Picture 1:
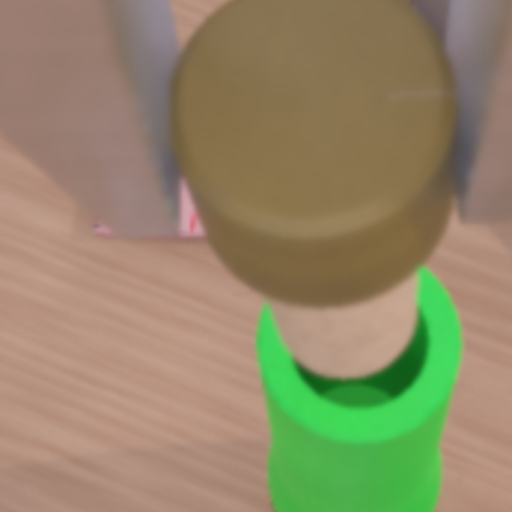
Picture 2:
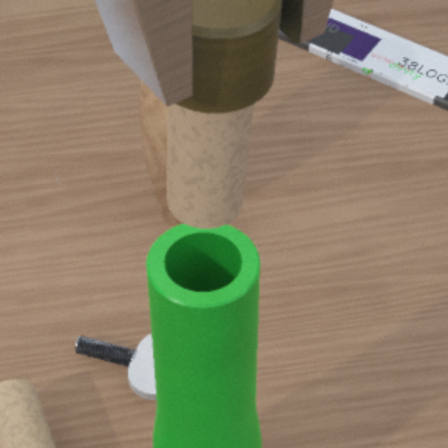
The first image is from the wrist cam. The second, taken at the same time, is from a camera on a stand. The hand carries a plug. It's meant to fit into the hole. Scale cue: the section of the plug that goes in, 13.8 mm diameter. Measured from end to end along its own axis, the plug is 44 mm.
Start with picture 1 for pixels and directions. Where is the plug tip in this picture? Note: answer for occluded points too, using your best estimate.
[345, 309]
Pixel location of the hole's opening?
[358, 339]
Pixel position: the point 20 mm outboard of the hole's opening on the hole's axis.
[361, 273]
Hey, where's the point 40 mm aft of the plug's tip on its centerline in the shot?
[313, 120]
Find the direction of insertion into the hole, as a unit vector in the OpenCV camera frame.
[0.05, 0.35, 0.93]
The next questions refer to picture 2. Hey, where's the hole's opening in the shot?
[203, 261]
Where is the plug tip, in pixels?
[204, 200]
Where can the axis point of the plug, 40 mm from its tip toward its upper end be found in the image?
[215, 12]
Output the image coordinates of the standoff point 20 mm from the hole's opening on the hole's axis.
[201, 184]
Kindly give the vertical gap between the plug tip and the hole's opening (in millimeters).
14 mm
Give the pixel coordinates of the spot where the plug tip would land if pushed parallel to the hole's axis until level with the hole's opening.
[205, 254]
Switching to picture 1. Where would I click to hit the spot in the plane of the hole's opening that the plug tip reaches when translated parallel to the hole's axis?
[345, 352]
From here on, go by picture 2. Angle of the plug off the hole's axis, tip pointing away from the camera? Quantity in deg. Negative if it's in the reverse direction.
-1
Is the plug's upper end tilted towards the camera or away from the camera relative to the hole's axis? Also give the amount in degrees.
away, 1°
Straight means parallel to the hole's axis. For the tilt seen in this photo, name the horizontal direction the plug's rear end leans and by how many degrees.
Right, 3°
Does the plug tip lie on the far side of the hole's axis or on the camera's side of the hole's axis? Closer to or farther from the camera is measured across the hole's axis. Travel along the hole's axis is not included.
far side
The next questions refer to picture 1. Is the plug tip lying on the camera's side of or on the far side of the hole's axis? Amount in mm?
camera's side, 1 mm
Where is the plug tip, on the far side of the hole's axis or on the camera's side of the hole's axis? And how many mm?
camera's side, 1 mm
